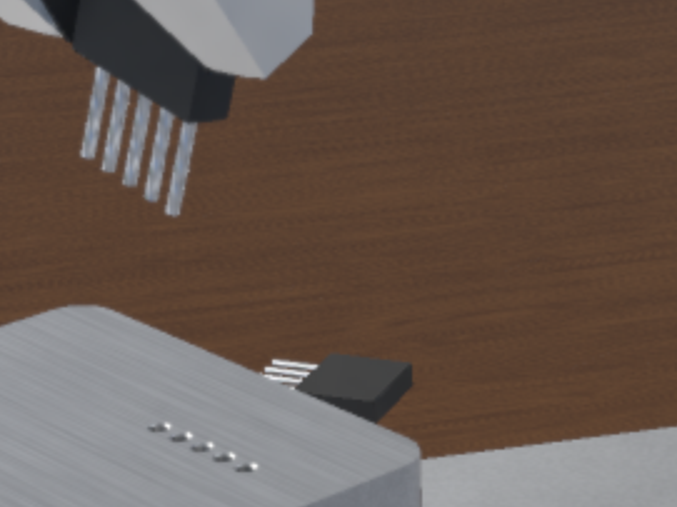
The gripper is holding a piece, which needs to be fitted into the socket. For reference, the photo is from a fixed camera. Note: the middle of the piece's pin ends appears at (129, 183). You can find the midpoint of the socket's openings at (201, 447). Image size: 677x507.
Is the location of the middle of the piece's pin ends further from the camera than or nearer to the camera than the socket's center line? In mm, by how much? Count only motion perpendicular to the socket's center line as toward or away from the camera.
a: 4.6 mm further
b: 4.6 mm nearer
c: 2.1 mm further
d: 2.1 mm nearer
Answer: c

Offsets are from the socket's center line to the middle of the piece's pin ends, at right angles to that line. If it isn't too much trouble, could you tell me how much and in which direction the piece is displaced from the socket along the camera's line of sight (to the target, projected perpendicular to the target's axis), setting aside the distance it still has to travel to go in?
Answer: 2.1 mm away from the camera

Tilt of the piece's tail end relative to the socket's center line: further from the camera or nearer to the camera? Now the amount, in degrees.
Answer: Nearer, 3°

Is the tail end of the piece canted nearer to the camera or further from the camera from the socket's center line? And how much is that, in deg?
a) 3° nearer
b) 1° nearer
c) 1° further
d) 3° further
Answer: a

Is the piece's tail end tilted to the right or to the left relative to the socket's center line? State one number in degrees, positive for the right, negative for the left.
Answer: 13

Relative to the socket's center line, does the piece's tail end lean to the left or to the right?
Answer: Right
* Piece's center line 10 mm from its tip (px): (154, 53)
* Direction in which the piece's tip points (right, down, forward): [-0.21, 0.91, 0.37]
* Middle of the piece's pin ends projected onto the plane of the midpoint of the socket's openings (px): (146, 439)
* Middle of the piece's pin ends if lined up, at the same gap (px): (186, 190)
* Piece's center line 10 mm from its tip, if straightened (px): (120, 49)
